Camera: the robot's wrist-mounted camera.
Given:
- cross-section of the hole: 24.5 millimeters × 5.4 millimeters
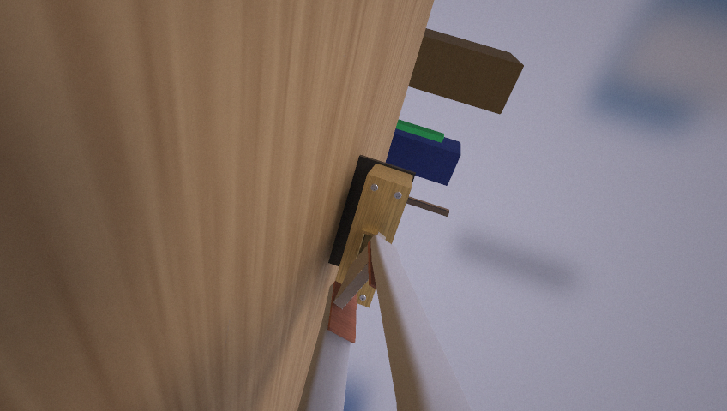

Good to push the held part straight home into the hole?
Not yet. Swing the held part's back end 3° away from the viewer, pivoting on its tip. Twist it 21° anticlockwise, as seen from its back end. Shift the held part 0.17 cm to the left and 0.63 cm away from the viewer. Then guide it straight in.

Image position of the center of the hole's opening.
(362, 256)

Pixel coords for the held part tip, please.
(368, 251)

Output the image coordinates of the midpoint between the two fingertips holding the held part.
(362, 268)

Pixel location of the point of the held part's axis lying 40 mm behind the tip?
(354, 286)

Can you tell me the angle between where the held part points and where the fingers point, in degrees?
14°

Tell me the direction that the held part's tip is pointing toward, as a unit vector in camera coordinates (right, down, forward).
[0.15, -0.23, 0.96]

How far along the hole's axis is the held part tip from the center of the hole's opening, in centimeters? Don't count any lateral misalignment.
0.48 cm

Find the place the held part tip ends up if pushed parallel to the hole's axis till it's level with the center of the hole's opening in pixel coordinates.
(369, 247)

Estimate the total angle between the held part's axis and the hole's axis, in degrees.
3°
